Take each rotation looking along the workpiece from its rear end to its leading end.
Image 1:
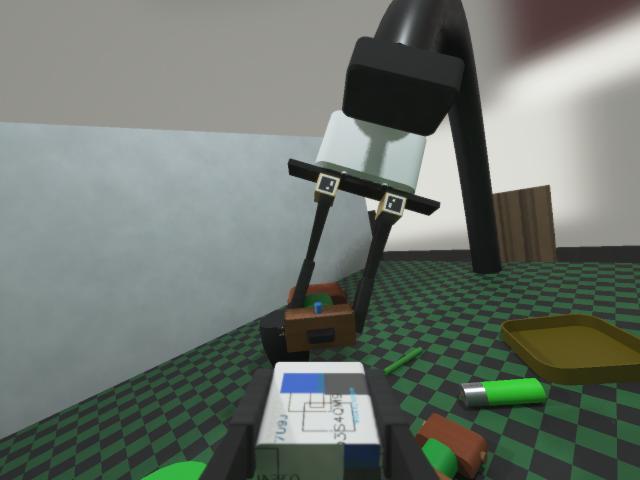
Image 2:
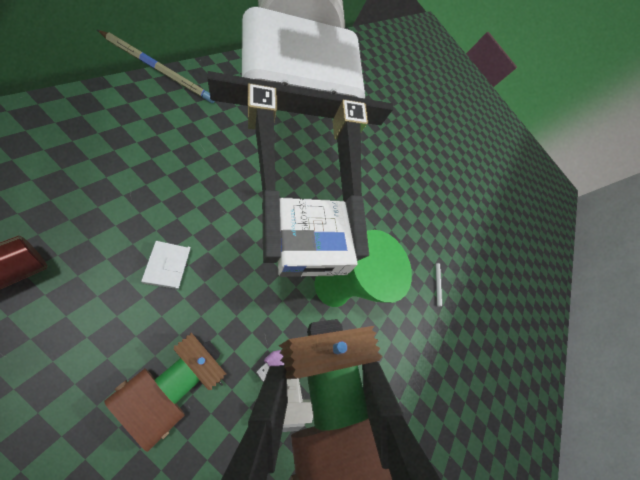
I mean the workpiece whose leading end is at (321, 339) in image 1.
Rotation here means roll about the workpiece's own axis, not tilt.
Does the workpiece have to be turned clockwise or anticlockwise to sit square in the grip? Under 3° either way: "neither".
anticlockwise

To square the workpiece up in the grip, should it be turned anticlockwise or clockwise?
anticlockwise
